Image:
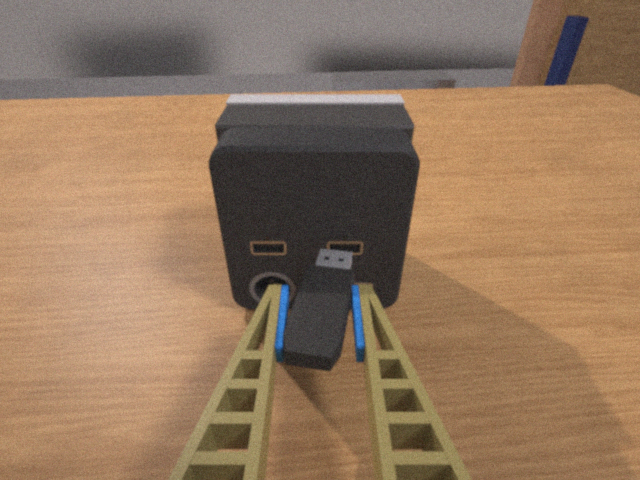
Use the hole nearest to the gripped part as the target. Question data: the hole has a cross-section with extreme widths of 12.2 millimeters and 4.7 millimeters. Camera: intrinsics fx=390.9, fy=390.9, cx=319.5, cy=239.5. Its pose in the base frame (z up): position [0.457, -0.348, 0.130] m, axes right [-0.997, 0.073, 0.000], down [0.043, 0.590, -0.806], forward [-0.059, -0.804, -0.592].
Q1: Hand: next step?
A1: Tilt the gripped part's rear end 11° right and 3° to the far side, pivoting on its tip. Move the gripped part 3.5 mm right and 2.6 mm to the far side. Then guide it straight in.
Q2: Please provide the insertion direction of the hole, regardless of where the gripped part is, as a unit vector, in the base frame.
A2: [-0.07, -1.00, 0.00]
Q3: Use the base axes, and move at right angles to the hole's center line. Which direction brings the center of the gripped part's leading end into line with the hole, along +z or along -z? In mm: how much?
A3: 2.3 mm -z
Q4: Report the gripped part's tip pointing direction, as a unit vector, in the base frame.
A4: [-0.26, -0.96, -0.04]
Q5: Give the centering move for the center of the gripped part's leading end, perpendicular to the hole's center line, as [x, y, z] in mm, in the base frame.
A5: [-3.7, 0.3, -2.3]
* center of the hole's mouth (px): (344, 248)
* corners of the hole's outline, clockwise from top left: (329, 243), (360, 243), (360, 252), (329, 252)
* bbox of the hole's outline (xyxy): [329, 243, 360, 252]
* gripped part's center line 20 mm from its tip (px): (326, 289)
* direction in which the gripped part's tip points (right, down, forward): [0.19, -0.55, 0.82]
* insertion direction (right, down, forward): [0.00, -0.59, 0.81]
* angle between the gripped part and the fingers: 11°
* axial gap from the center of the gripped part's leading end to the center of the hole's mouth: 7.2 mm
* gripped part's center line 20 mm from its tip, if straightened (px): (338, 292)
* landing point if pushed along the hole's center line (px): (335, 243)
